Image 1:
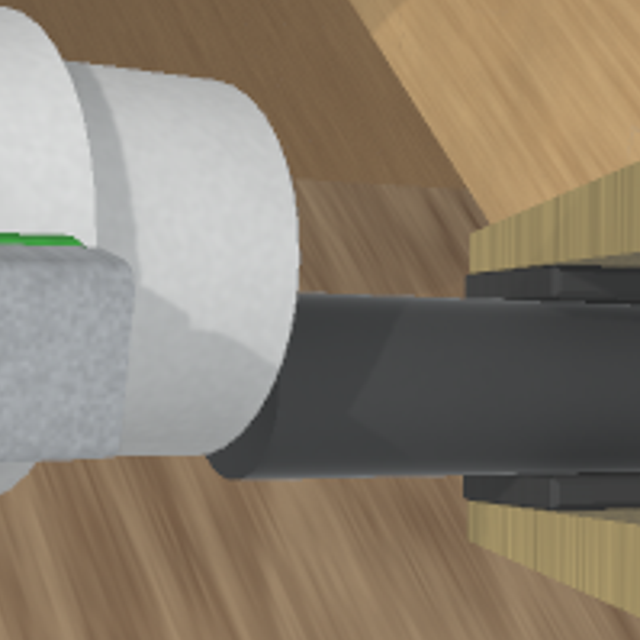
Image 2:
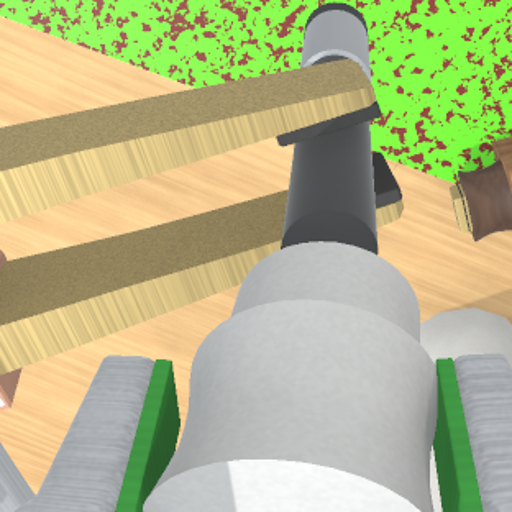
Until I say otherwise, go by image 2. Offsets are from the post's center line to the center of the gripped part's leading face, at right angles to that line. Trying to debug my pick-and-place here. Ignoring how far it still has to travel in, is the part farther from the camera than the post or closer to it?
Farther

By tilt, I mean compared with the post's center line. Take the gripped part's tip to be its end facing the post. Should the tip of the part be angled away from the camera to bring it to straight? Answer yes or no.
yes

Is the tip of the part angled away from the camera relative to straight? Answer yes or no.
no

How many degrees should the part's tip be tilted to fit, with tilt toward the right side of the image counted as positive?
-4°

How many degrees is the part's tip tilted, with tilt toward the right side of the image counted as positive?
4°
